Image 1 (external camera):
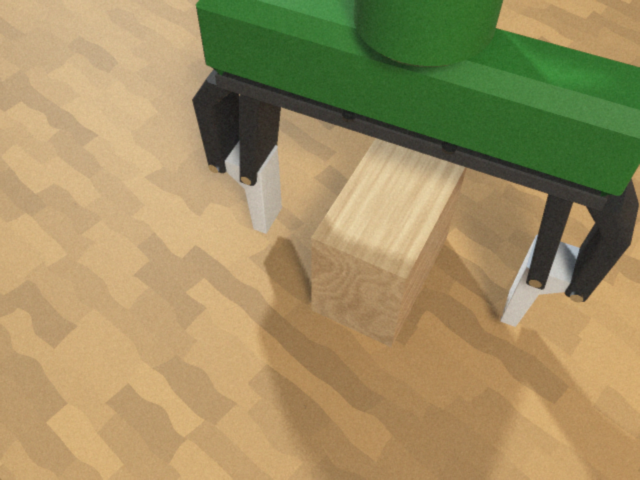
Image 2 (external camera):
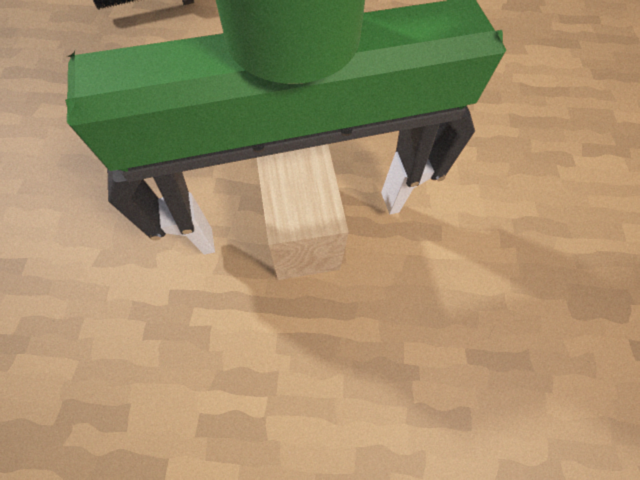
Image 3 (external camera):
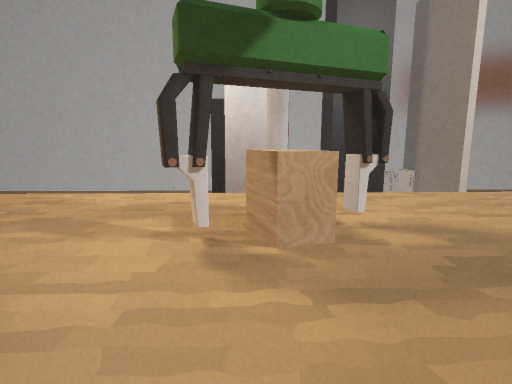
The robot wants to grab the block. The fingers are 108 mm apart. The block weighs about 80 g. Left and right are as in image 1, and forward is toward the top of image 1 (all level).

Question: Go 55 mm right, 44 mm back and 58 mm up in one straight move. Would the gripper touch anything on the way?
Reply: Yes.
